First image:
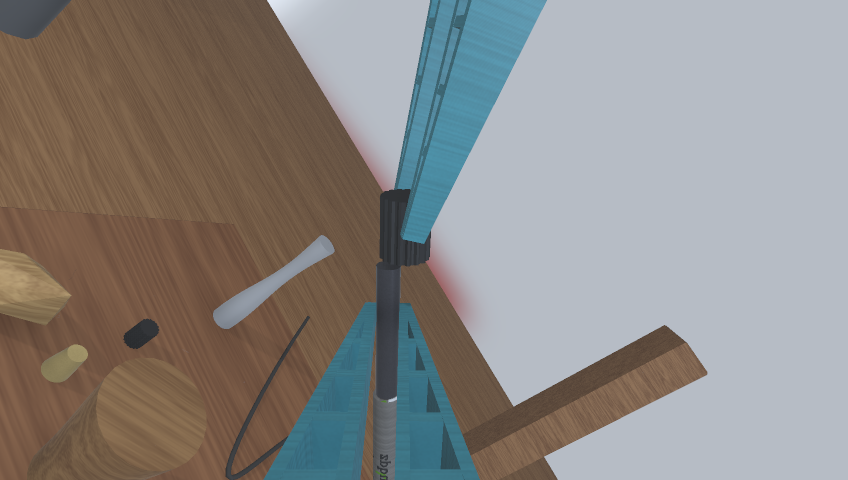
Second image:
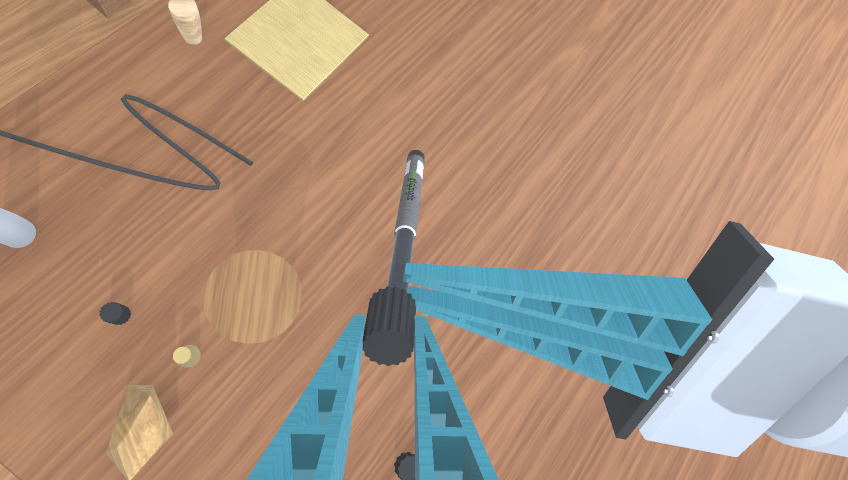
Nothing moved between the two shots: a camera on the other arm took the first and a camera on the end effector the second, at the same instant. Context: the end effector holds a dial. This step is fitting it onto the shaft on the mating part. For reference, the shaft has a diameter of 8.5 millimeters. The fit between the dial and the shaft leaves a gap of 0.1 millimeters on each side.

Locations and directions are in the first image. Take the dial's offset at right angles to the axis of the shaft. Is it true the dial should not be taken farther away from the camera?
Yes
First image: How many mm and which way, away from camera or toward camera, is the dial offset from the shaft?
1 mm away from the camera.
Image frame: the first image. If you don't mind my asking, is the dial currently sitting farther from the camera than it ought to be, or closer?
farther
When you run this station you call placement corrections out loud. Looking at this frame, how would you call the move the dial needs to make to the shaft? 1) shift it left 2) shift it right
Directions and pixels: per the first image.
1
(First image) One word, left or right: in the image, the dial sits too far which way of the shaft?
right
